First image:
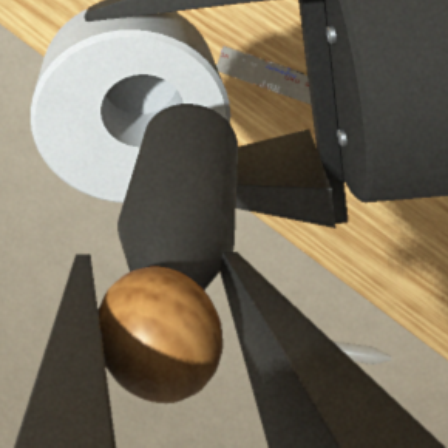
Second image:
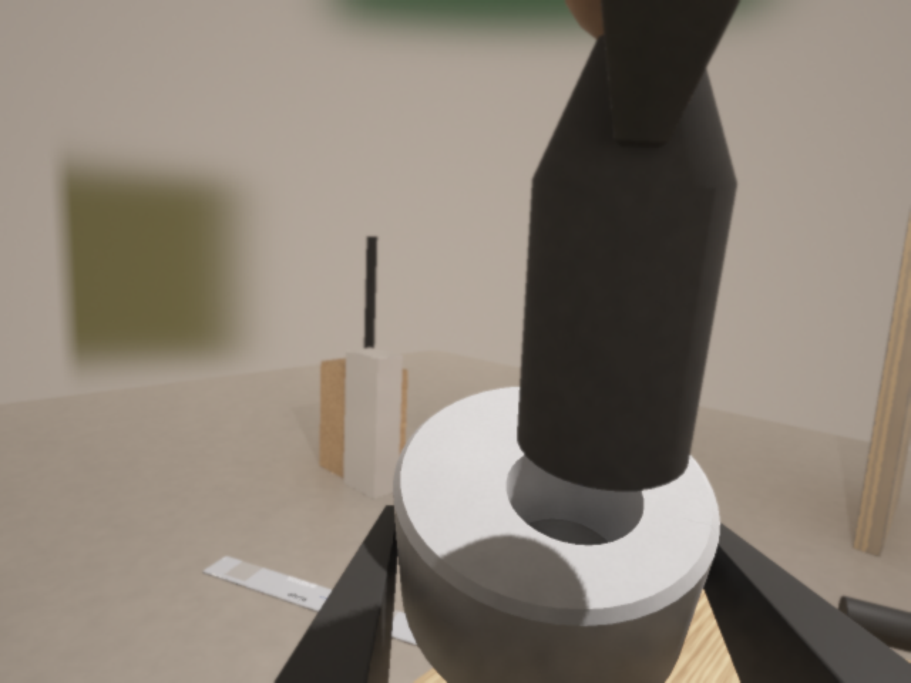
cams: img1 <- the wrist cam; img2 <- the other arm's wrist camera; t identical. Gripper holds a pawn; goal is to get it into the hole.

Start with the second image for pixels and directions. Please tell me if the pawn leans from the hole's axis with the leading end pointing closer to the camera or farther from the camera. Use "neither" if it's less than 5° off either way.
closer
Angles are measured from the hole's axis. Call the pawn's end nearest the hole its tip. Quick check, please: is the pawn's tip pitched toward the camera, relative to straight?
Yes
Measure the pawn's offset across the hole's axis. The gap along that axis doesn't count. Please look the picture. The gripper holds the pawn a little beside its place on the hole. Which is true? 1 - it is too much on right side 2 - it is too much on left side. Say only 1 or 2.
1
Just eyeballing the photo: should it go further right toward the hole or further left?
It should go further left.
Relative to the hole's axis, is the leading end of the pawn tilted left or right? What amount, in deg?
right, 2°
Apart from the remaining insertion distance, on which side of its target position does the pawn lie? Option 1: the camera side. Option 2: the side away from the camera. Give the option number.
1
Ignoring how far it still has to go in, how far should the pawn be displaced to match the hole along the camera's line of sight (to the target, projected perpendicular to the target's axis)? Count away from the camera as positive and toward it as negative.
+11.8 mm
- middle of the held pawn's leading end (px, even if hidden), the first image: [189, 142]
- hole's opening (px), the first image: [142, 111]
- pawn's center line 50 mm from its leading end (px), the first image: [168, 272]
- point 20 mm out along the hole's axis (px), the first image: [144, 145]
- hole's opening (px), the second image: [573, 489]
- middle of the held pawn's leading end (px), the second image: [599, 445]
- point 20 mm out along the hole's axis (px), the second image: [585, 405]
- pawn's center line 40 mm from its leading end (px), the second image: [630, 171]
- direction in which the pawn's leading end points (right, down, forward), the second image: [-0.01, 0.95, 0.32]
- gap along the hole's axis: 21.5 mm
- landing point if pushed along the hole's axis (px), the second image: [583, 542]
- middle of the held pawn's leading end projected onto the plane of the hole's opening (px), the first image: [181, 106]
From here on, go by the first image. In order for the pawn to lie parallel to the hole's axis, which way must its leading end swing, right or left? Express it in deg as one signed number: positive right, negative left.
-11
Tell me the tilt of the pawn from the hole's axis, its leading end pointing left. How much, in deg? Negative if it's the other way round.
-11
